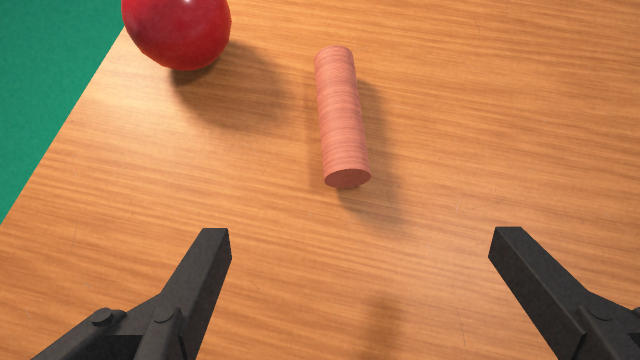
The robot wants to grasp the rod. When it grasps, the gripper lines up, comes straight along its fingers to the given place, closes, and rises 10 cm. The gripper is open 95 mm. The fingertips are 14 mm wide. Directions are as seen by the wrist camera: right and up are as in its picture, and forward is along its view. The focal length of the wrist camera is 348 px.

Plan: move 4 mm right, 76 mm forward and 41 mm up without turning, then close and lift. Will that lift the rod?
Yes

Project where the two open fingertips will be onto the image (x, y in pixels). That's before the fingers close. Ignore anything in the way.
[270, 149] and [434, 148]

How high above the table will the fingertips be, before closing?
18 mm

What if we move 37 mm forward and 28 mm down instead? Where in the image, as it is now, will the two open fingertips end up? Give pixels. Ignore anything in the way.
[250, 289] and [452, 288]
